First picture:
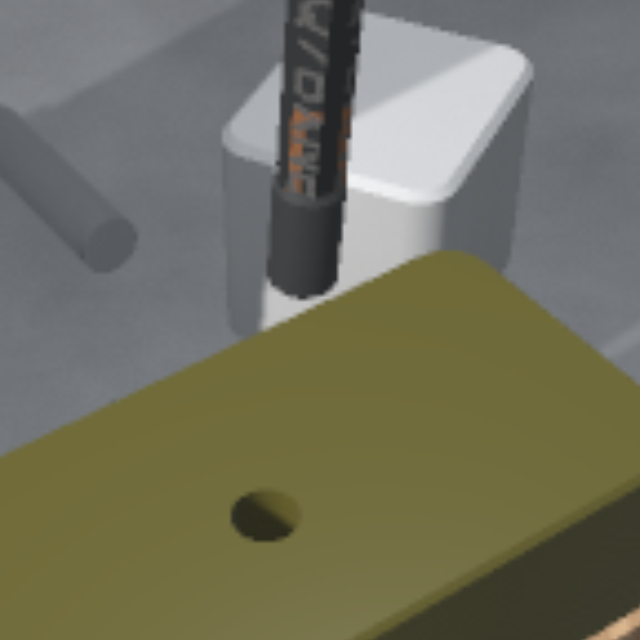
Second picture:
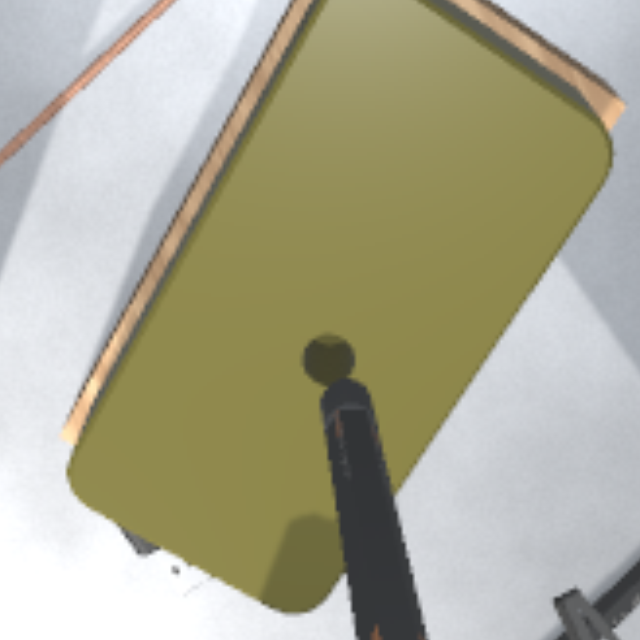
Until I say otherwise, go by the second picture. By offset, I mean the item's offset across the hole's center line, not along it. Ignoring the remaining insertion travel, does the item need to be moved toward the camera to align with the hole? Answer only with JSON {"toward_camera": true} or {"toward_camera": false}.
{"toward_camera": false}
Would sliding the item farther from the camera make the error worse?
No
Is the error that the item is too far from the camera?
No
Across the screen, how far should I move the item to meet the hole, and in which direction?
2.8 mm to the left
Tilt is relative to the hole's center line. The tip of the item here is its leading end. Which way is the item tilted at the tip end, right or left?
Left
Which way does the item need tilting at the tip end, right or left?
Right
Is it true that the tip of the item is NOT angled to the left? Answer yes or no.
no
